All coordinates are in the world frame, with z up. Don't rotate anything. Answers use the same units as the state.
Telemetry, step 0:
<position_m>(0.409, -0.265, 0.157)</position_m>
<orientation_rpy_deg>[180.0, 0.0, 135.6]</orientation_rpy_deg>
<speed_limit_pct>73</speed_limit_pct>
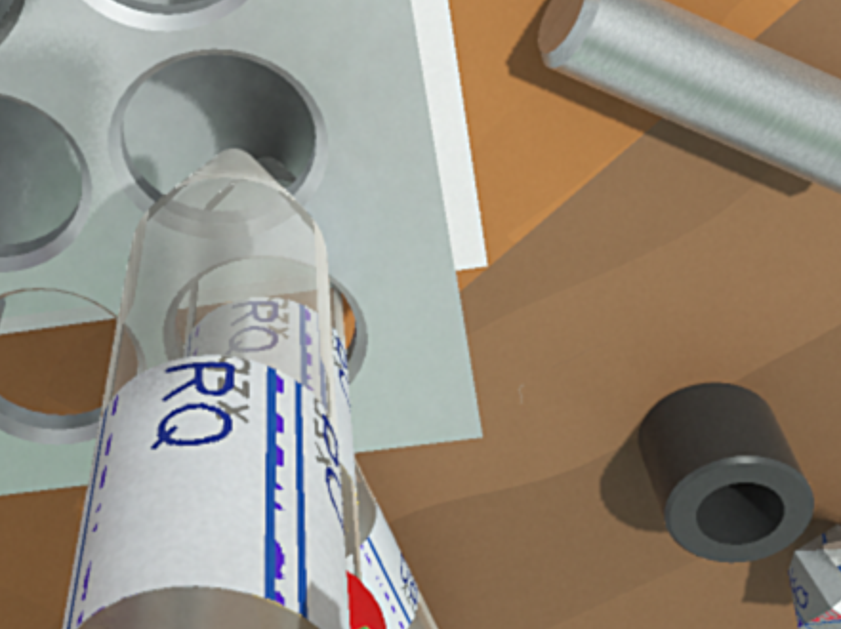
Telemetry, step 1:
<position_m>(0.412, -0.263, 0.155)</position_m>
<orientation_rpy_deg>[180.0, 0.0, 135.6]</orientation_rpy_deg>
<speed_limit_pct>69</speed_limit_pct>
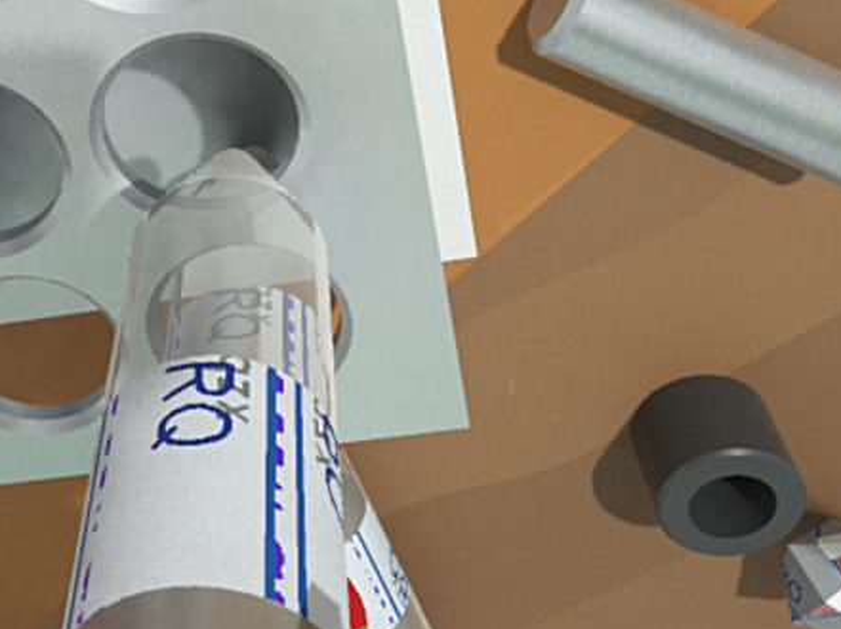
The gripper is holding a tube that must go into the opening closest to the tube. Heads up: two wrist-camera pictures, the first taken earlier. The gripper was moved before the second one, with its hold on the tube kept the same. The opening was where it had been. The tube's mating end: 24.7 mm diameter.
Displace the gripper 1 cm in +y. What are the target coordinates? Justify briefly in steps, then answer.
Now at (0.412, -0.263, 0.155)
Move by (0.000, 0.010, 0.000)
x: 0.412 + 0.000 = 0.412
y: -0.263 + 0.010 = -0.253
z: 0.155 + 0.000 = 0.155
=> (0.412, -0.253, 0.155)

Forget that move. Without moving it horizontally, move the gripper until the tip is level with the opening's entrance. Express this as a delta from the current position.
(0.000, 0.000, -0.003)

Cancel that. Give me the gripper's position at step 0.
(0.409, -0.265, 0.157)

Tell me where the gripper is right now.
(0.412, -0.263, 0.155)
